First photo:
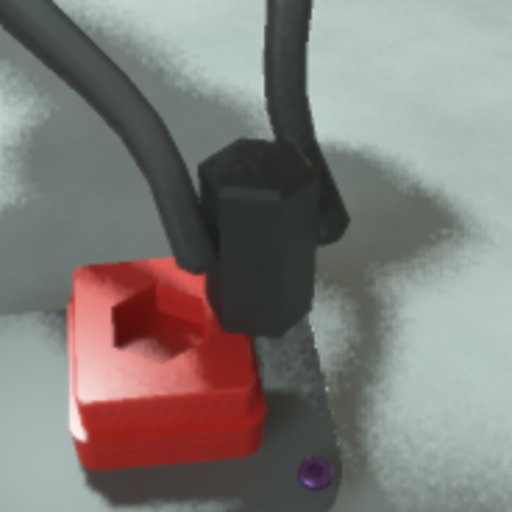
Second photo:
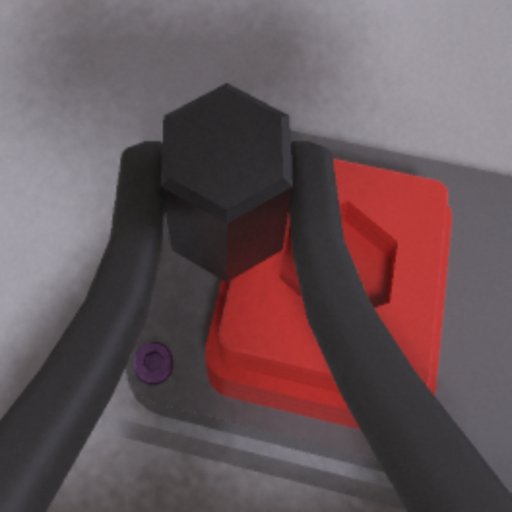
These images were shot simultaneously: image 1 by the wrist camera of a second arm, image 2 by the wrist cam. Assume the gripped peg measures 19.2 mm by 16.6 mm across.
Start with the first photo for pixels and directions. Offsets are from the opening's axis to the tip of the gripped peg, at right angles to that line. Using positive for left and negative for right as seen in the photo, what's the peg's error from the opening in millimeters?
-17.8 mm

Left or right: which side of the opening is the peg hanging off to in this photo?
right

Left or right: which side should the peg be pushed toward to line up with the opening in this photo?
left

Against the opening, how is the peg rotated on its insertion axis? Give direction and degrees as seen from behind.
Anticlockwise 13°

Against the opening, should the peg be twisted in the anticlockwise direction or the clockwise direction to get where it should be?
clockwise

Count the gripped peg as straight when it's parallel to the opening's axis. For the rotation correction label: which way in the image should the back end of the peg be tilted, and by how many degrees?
Right, 2°

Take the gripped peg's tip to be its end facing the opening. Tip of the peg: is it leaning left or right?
Right.

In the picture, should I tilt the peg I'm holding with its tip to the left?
Yes

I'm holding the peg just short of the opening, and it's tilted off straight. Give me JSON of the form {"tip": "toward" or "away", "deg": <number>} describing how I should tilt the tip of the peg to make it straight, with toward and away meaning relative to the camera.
{"tip": "away", "deg": 5}
